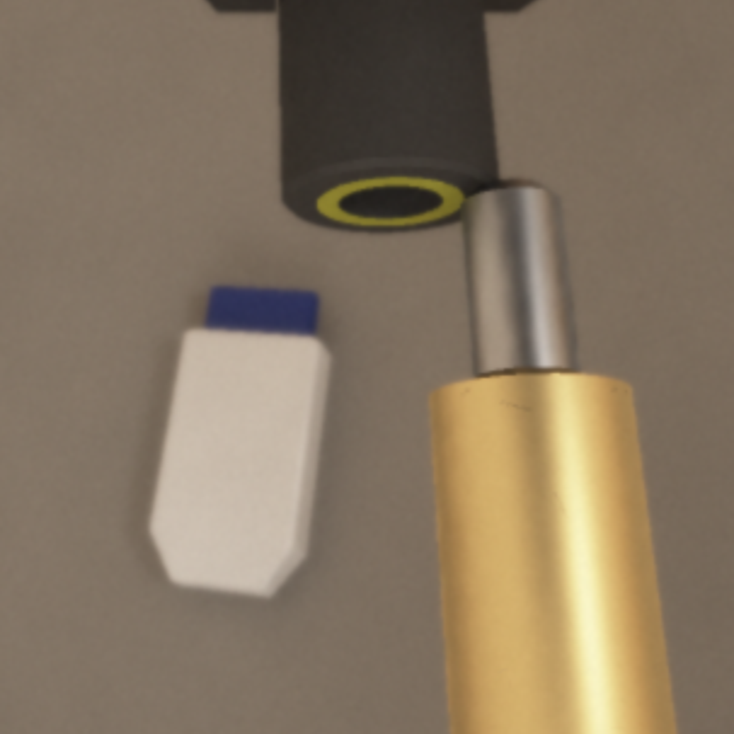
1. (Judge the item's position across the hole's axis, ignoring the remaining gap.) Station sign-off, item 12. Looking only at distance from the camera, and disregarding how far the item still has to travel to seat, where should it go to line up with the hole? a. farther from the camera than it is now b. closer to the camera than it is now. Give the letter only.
a

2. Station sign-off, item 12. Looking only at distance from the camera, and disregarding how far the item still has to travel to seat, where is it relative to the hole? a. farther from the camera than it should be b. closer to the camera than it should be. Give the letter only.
b

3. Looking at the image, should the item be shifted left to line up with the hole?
Yes
